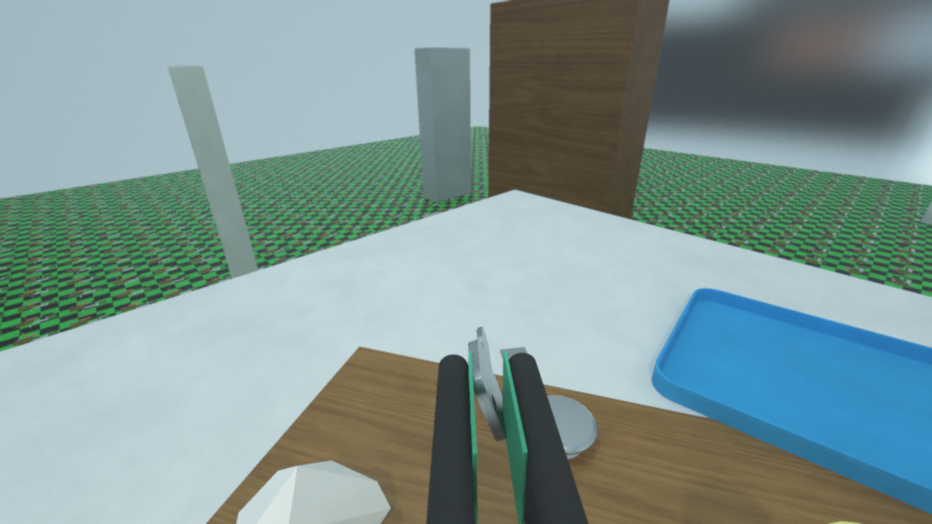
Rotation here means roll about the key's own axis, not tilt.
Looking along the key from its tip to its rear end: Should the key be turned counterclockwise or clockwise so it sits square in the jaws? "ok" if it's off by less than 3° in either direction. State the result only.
Counterclockwise

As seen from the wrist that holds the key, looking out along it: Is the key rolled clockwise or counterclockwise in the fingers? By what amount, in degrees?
20° counterclockwise

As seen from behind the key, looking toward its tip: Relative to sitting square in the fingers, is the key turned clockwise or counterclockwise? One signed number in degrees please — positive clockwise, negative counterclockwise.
-20
